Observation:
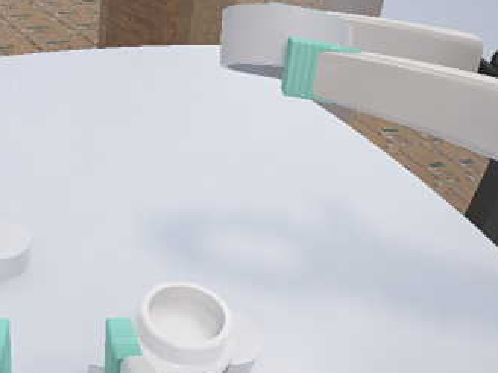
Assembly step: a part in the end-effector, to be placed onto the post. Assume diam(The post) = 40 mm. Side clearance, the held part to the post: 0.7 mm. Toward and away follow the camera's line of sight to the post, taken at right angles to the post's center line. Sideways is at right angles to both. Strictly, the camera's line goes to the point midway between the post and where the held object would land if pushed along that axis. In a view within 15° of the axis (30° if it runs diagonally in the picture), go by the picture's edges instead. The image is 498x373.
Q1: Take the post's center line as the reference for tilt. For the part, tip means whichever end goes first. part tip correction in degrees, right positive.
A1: -8

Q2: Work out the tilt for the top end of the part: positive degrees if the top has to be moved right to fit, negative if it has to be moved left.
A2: +8°

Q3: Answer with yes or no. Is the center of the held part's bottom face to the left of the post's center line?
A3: no

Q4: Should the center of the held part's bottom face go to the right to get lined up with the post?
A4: no

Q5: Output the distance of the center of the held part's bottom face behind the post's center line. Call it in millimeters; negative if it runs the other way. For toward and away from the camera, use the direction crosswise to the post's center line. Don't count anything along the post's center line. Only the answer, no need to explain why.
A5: 25.4

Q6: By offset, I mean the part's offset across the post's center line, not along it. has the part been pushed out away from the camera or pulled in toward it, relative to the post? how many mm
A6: pushed out away from the camera, 25.4 mm

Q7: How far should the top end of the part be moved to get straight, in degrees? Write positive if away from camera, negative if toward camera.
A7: -23°

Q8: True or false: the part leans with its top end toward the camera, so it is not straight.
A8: False
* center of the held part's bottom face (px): (284, 73)
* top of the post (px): (187, 312)
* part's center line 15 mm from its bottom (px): (286, 32)
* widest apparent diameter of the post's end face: 92 px
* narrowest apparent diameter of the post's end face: 63 px
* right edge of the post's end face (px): (230, 326)
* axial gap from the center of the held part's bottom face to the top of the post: 98.6 mm
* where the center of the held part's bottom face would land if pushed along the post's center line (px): (224, 283)
